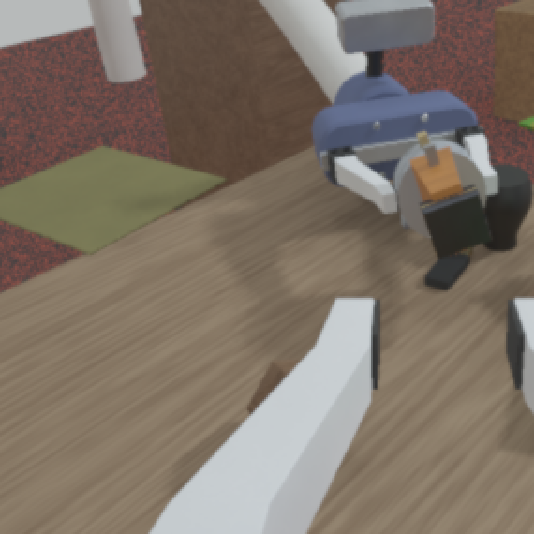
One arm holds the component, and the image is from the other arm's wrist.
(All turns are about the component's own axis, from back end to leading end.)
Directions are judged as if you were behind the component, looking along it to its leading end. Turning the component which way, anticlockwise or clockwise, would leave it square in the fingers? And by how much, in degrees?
Anticlockwise, 12.7°

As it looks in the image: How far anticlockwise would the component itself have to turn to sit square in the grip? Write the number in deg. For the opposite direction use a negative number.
-12.7

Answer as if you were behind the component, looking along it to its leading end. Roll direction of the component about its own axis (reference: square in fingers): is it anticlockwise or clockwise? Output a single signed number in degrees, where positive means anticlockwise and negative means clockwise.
-12.7

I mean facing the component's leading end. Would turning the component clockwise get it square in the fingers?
Yes

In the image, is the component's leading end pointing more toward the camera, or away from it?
Toward
